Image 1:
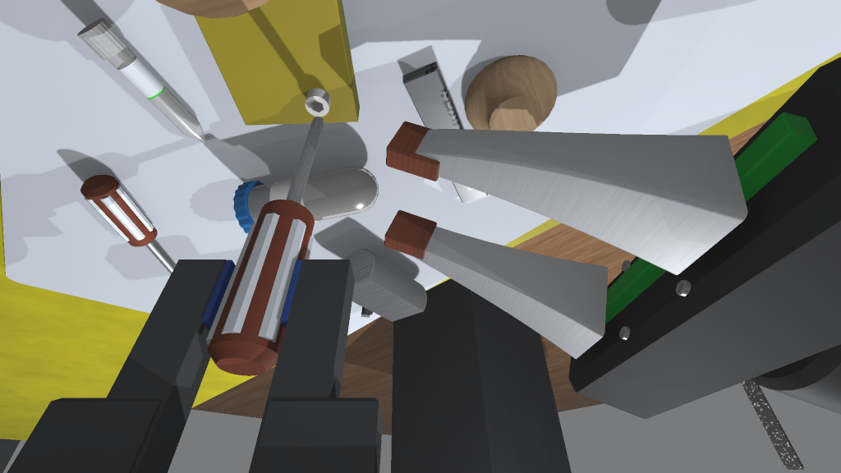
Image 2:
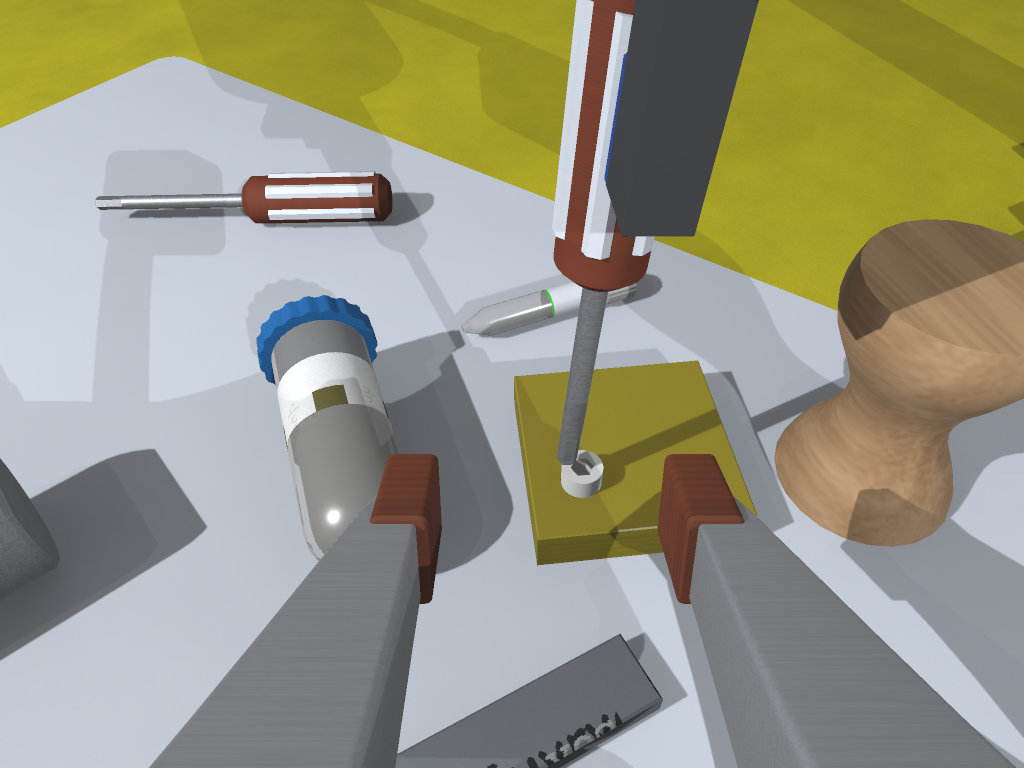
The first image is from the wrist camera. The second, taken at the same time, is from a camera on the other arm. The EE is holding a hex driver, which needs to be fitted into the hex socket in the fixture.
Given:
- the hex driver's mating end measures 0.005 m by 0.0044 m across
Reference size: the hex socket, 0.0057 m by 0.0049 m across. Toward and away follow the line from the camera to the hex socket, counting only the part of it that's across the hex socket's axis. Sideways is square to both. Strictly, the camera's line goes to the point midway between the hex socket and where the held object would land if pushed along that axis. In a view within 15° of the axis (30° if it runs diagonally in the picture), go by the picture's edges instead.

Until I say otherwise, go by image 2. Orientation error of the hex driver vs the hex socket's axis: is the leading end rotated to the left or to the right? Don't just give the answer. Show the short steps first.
Leading end at (566, 458)
50 mm back along its center line: (593, 299)
If it were straight, that would be at (577, 303)
The difference has a component of 16.1 px to the right
At about 5.16 px/mm, that's 16.1 / 5.16 = 3.1 mm
Its tail end leans asin(3.1 / 50) = 4° that way, so its leading end points to the left
Answer: left
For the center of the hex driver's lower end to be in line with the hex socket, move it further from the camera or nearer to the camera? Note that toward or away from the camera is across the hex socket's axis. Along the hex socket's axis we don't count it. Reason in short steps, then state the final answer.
Image 2: leading end at (566, 458), hex socket at (582, 466)
Image 1: leading end at (318, 120), hex socket at (317, 106)
Let g be the gap along the axis, d the offset away from image 2's camera, and s the offset to the right in image 2
s ≈ -4.0 mm
In image 2 it looks 1.6 mm out along the axis: 0.59 g + 0.81 d + 0.01 s = 1.6
In image 1 it looks 1.9 mm across the axis (right is positive): -0.98 d - 0.19 s = 1.9
Solving: g = 4.4 mm, d = -1.2 mm
Answer: further
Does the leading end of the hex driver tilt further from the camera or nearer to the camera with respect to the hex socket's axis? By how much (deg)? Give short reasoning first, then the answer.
If it were straight, the hex driver would be seen about 37° from end-on
It's seen about 39° from end-on
Its tail end leans 39 - 37 = 2° further from the camera, so its leading end points nearer to the camera
Answer: nearer, 2°
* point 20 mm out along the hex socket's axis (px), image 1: (310, 135)
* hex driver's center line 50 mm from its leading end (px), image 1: (294, 198)
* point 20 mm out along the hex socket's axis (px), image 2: (587, 414)
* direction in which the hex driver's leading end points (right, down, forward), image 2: [-0.05, 0.69, 0.72]
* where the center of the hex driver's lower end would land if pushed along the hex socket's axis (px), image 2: (566, 469)
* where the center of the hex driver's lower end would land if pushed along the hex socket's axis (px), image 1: (320, 114)
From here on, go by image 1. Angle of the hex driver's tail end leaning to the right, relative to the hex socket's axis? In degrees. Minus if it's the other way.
-3
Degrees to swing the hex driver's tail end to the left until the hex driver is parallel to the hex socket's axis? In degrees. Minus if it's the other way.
-3
